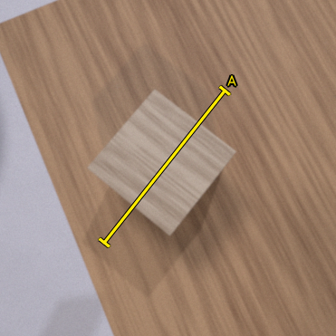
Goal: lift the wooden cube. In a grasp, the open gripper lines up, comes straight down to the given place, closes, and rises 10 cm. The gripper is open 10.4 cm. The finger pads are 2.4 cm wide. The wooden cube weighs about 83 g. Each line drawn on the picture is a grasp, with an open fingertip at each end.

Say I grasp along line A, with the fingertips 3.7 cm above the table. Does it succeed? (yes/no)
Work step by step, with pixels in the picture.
Open fingertips: (104, 242) and (224, 90)
Way in: clear.
The fingers overlap it by 1.5 cm from their tips.
Width at the pads: 5.1 cm
Once gripped, the pads press on it head-on.
Weight: about 83 g
Center of mass: (165, 168), 0.1 cm horizontally from the middle of where it's gripped
The pads can hold that.
Answer: yes
